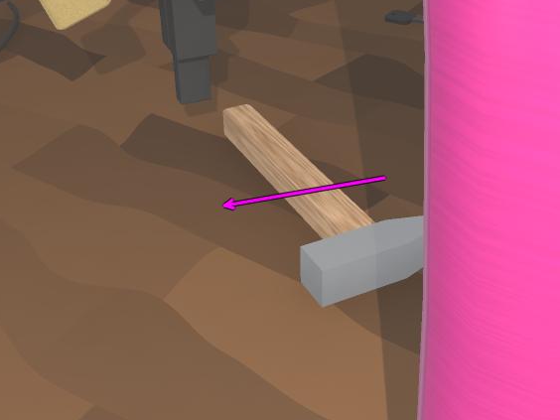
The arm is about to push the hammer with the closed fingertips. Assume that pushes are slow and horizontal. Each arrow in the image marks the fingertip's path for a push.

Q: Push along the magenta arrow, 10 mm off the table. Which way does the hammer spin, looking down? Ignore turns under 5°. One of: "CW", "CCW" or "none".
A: CCW
